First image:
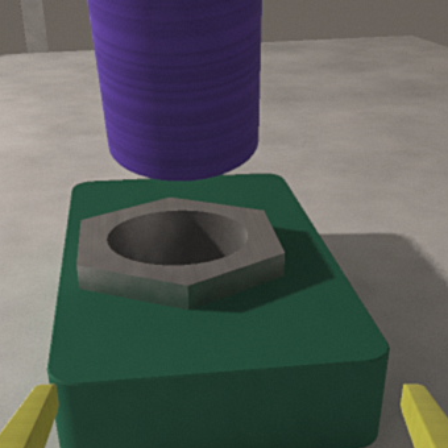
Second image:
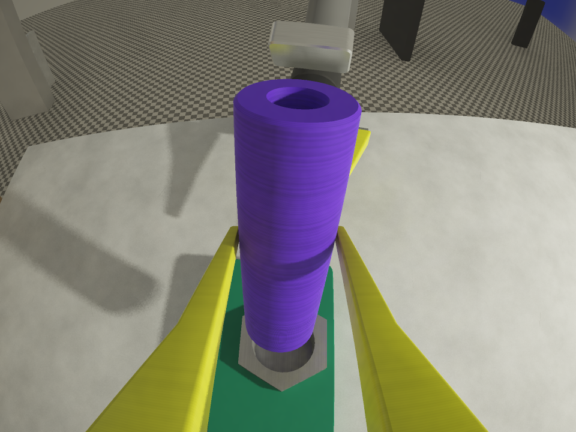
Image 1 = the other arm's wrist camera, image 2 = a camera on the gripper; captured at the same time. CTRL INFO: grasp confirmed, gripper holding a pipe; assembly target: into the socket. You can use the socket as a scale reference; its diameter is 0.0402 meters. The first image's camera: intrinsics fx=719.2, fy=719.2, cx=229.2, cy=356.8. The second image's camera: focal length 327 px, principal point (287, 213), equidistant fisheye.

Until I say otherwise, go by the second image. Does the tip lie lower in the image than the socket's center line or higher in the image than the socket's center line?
higher
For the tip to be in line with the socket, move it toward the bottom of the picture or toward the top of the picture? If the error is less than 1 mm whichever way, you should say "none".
down
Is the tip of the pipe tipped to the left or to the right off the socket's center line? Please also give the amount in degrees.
left, 3 degrees
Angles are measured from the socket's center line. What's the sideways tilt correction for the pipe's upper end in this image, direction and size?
Left, 3°
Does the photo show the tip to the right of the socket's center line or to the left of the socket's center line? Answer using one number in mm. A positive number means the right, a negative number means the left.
-2.1
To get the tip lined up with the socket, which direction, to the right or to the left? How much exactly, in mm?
right, 2.1 mm
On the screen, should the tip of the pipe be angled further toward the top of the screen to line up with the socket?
Yes
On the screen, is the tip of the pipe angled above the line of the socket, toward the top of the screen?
No
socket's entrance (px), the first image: (177, 235)
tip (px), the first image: (183, 139)
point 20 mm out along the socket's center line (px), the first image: (174, 166)
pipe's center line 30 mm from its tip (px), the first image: (176, 20)
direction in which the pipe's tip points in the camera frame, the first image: [0.01, 0.69, 0.73]
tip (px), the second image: (279, 321)
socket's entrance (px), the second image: (283, 341)
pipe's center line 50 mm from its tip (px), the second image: (284, 265)
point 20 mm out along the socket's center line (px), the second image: (283, 334)
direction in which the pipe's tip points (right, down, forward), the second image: [-0.06, 0.75, 0.66]
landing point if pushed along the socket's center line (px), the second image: (280, 333)
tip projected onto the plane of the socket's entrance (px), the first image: (187, 242)
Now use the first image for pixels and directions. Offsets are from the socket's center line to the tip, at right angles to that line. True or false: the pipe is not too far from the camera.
True
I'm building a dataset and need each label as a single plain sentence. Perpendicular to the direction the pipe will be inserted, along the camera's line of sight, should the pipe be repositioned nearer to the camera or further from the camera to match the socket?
It should be repositioned further from the camera.
